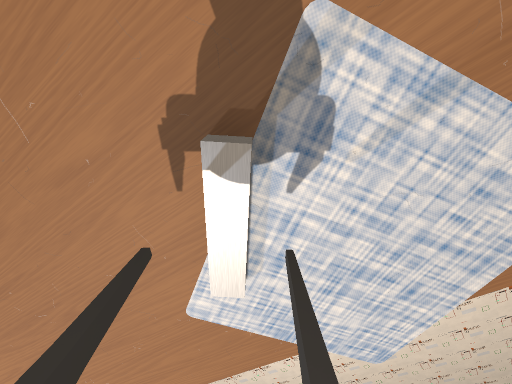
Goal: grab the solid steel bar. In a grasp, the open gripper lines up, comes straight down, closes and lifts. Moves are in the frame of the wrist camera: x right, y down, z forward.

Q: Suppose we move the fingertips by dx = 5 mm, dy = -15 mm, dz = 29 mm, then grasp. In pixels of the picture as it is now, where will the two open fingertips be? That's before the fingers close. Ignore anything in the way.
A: (176, 222) and (286, 223)

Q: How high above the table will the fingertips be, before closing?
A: 24 mm

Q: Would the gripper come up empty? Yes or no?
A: Yes
